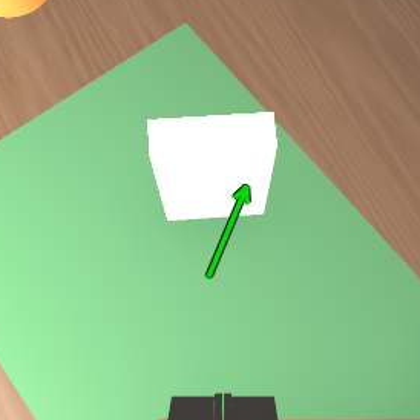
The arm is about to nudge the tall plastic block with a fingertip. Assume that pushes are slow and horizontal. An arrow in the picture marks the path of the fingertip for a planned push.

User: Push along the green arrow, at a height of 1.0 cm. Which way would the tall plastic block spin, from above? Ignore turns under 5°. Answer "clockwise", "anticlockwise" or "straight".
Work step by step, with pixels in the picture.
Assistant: The push goes from (209, 275) to (246, 187).
In the picture, it goes mostly up.
The center of mass is at (213, 173). Projected to the push's height, it's at (214, 198).
The push's line passes right of the center of mass.
Pushing up, right of the center of mass, turns it counterclockwise.
Answer: anticlockwise
